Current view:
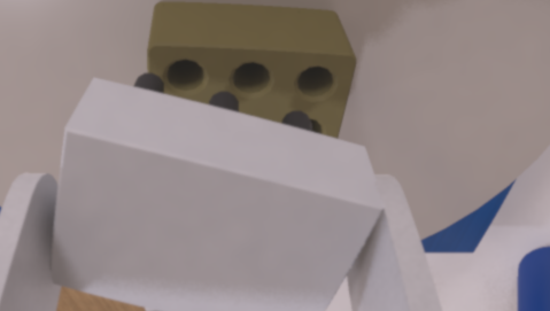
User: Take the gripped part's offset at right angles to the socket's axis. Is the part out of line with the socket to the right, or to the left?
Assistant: left

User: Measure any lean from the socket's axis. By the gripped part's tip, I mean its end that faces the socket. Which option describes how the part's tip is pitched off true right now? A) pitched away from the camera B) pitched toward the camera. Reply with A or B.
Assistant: A

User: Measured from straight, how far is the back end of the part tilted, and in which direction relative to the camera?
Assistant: 10.4°, toward the camera

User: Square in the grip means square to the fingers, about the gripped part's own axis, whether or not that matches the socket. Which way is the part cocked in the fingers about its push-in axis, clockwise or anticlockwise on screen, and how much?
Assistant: clockwise, 14.1°

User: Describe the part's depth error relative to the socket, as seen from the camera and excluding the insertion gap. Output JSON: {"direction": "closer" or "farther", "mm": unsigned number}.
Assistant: {"direction": "closer", "mm": 5.1}

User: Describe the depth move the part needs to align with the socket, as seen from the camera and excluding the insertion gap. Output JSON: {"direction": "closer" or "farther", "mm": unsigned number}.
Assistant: {"direction": "farther", "mm": 5.1}

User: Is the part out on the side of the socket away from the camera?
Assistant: No

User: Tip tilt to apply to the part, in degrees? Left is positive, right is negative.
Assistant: +2.6°

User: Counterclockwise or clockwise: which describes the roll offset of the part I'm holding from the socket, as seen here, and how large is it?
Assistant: Clockwise, 10.8°.
